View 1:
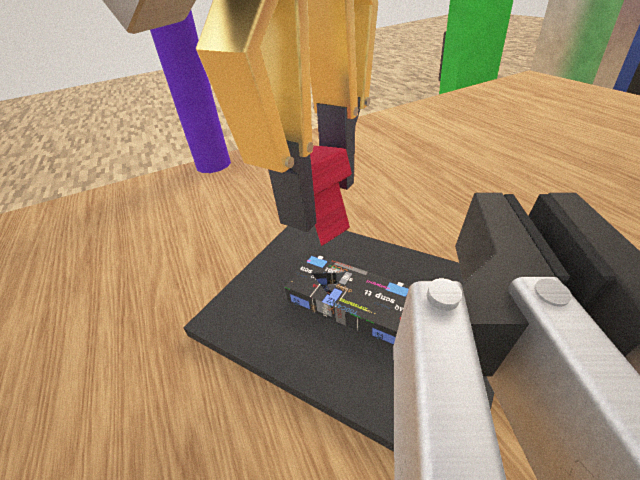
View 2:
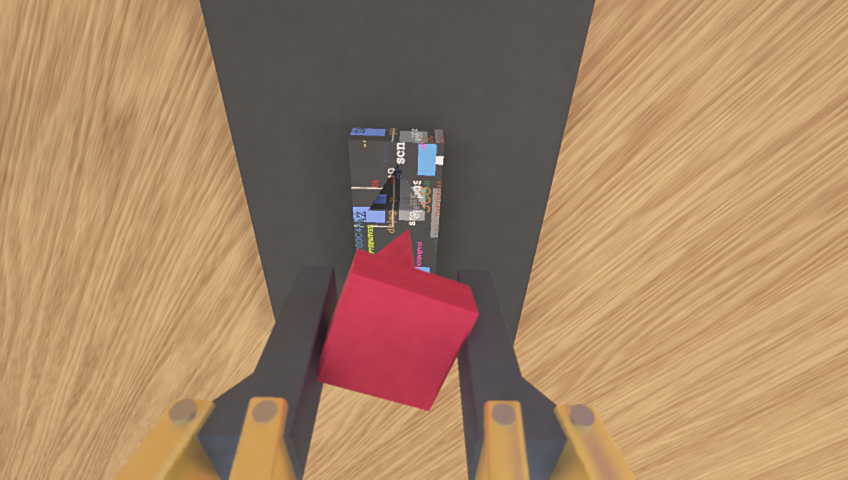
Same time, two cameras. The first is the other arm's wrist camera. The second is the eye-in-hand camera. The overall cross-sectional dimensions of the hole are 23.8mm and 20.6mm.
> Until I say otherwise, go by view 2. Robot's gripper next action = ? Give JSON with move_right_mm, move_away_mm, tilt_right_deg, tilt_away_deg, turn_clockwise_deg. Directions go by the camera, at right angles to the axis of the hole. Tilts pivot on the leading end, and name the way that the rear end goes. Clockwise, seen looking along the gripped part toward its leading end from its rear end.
{"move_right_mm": -1.1, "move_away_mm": -3.4, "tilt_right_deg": -1, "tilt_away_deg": 13, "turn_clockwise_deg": -20}
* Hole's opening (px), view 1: [329, 279]
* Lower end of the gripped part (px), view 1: [329, 235]
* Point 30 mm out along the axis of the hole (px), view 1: [325, 245]
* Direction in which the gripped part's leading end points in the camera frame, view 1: [0.26, 0.84, 0.48]
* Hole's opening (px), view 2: [397, 196]
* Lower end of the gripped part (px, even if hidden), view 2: [394, 260]
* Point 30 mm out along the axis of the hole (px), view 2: [393, 237]
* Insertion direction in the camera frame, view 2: [-0.01, -0.57, 0.82]
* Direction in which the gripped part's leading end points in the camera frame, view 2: [-0.06, -0.37, 0.93]
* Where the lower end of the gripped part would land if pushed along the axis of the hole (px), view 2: [399, 203]
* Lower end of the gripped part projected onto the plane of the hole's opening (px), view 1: [334, 280]
